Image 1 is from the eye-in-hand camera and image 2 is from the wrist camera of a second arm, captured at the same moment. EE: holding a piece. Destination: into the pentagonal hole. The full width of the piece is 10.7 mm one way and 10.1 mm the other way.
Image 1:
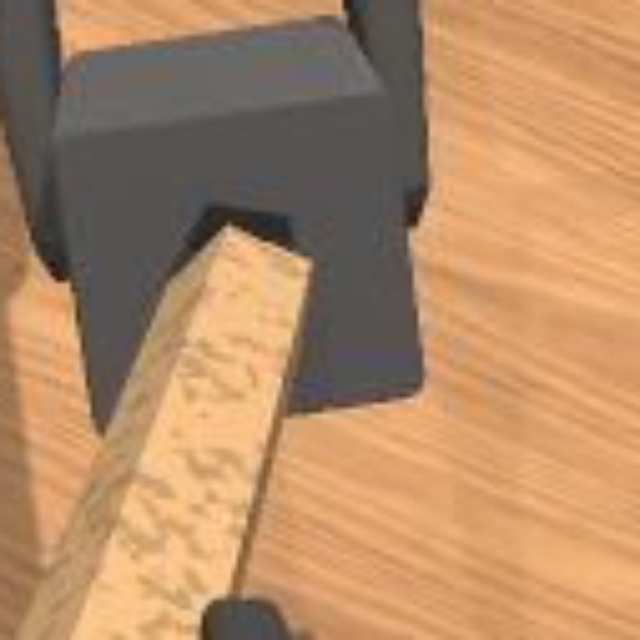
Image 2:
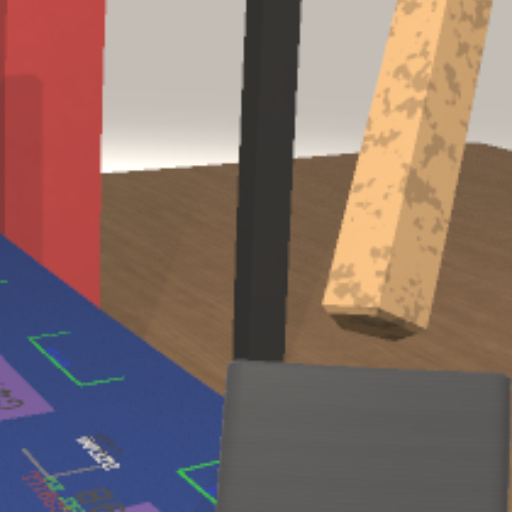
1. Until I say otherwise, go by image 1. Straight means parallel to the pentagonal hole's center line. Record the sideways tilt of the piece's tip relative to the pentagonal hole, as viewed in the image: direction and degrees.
Right, 9.8°
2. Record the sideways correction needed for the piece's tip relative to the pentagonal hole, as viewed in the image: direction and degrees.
Left, 9.8°
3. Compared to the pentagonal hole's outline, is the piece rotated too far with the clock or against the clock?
with
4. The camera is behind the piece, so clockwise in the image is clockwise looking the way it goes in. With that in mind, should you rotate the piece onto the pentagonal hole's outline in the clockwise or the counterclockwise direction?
Rotate it in the counterclockwise direction.
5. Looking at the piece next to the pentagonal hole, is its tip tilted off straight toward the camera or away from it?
Its tip is tilted off toward the camera.
